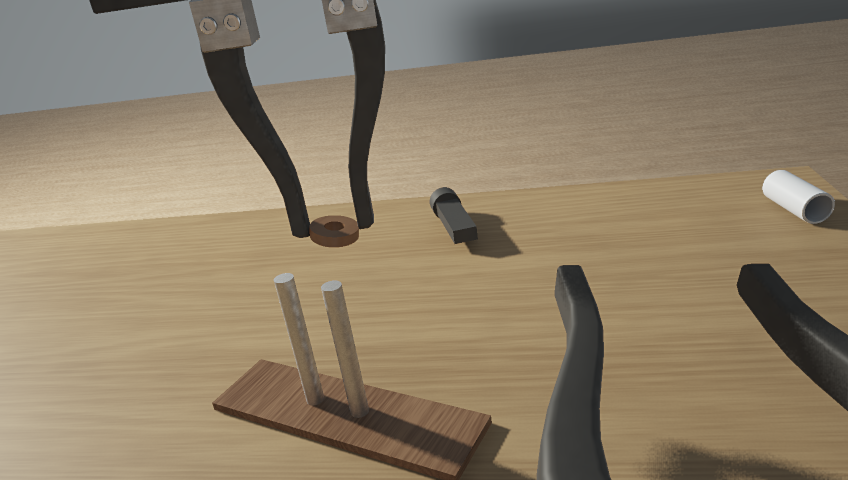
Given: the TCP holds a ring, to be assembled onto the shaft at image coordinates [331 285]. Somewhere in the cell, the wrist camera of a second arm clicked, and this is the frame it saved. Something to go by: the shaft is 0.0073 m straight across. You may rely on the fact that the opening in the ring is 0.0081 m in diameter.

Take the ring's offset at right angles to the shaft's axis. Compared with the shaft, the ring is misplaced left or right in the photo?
Right
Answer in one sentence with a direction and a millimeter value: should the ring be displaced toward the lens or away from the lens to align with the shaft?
It should be displaced 36.0 mm toward the lens.
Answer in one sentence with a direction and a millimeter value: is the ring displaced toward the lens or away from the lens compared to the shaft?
It is displaced 36.0 mm away from the lens.
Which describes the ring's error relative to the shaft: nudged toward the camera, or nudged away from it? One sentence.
It's nudged away from the camera.
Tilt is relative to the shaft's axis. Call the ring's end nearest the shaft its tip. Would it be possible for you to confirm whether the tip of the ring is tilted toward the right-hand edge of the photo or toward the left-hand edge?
It is tilted toward the left-hand edge.
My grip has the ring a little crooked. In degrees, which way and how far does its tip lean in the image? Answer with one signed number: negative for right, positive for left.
10°
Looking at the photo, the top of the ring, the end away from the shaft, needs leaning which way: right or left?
left
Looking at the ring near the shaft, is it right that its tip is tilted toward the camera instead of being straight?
No
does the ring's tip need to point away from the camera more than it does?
no
